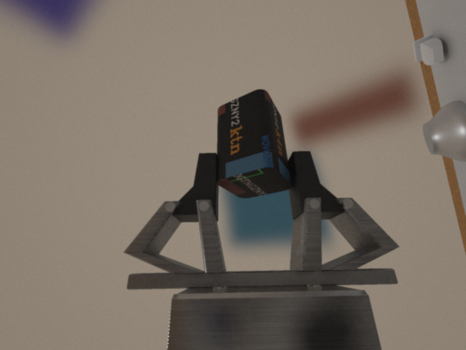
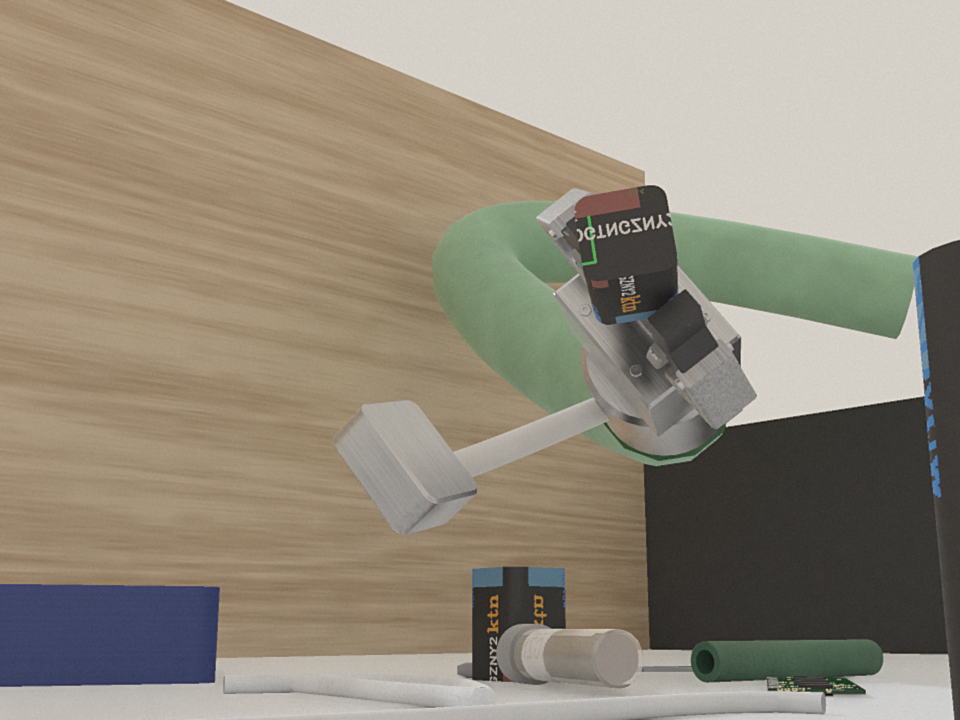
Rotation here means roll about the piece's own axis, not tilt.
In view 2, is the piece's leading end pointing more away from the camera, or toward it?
Toward
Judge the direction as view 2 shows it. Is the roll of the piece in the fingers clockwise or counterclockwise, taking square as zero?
Clockwise
